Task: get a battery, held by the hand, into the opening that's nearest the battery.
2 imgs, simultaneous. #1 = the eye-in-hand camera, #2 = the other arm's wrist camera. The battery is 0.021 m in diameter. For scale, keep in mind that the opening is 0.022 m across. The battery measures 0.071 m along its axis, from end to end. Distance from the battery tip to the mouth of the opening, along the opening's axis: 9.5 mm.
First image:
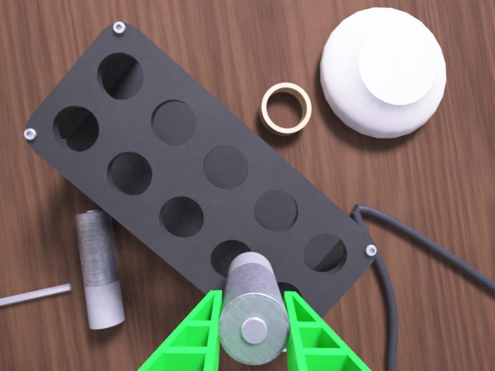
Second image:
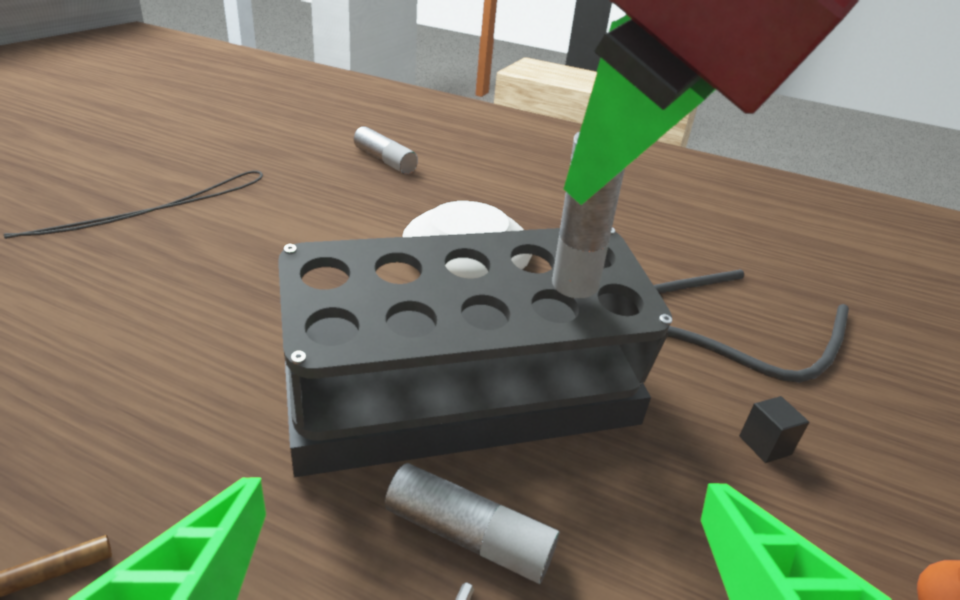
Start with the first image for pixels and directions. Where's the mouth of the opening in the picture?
(232, 261)
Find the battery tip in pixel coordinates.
(250, 274)
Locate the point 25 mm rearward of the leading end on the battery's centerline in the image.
(251, 288)
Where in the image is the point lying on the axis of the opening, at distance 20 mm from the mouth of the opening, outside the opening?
(231, 274)
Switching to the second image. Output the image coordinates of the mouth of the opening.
(555, 305)
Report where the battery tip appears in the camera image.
(575, 283)
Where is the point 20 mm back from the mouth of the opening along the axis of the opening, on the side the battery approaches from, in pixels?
(565, 272)
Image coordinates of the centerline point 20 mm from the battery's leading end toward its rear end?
(582, 247)
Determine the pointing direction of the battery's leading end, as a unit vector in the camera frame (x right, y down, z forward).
[-0.04, 0.75, 0.66]
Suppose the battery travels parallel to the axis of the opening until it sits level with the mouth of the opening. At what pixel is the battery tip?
(570, 298)
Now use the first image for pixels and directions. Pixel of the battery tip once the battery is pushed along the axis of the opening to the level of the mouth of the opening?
(249, 267)
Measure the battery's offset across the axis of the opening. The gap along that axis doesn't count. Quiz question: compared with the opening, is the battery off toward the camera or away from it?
Away from it
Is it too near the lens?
No
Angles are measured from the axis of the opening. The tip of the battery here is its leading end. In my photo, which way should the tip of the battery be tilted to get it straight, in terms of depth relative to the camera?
Toward the camera
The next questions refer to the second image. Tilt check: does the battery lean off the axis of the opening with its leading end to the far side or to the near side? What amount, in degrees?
1° to the near side
